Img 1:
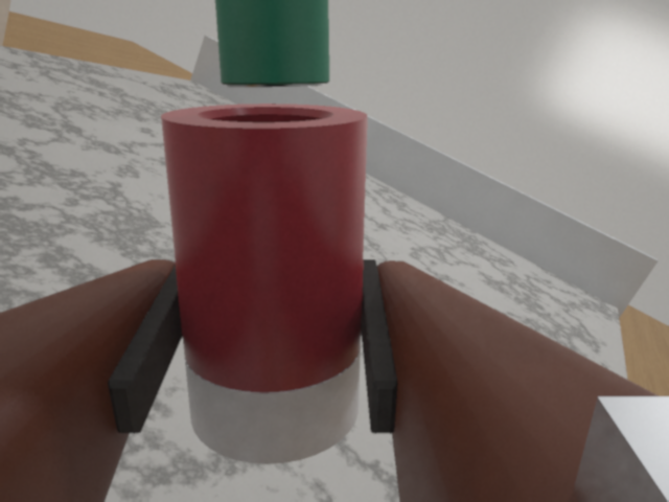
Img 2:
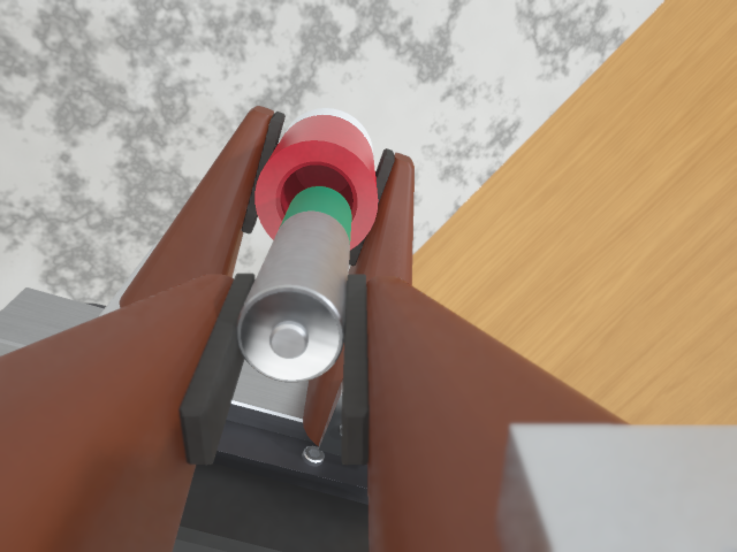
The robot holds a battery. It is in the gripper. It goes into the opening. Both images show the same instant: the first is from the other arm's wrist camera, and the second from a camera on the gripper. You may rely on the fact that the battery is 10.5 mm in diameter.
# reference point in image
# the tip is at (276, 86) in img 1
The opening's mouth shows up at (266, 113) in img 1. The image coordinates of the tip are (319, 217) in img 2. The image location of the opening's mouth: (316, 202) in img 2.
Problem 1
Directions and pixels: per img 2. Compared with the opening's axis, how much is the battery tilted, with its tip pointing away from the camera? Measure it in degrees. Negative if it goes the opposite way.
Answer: 2.9
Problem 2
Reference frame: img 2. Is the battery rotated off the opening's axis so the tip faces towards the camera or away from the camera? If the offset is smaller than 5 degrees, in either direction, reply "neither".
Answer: neither
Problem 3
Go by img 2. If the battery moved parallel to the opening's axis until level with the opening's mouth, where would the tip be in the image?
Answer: (320, 212)
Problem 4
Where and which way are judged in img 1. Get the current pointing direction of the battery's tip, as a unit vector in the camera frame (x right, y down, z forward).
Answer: [0.01, 0.95, 0.30]
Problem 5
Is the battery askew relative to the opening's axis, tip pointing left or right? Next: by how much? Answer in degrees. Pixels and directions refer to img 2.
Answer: right, 0.9 degrees
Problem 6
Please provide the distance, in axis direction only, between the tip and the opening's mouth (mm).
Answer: 2.8 mm
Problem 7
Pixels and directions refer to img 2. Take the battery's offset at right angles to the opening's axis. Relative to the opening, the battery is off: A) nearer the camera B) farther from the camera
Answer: B
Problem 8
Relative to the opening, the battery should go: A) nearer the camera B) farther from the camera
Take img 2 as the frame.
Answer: A
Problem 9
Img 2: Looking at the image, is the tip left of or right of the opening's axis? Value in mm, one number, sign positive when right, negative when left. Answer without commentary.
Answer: 1.0
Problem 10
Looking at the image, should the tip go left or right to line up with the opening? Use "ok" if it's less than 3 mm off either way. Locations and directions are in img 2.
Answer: ok
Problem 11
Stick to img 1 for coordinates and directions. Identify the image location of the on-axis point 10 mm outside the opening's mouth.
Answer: (262, 6)
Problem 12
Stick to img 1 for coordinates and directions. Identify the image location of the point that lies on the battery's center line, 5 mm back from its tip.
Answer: (273, 30)
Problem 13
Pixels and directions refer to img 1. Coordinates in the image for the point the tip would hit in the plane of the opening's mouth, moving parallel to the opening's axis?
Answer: (276, 115)
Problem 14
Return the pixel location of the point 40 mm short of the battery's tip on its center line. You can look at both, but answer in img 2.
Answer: (294, 319)
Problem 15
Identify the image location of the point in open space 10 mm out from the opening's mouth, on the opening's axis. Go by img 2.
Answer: (312, 221)
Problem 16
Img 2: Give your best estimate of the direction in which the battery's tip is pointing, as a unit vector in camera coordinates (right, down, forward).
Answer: [-0.01, -0.35, 0.94]
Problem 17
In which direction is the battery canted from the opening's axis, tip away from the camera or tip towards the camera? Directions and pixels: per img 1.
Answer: towards
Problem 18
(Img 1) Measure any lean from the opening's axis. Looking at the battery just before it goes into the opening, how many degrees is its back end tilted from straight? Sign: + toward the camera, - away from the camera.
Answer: -2.9°
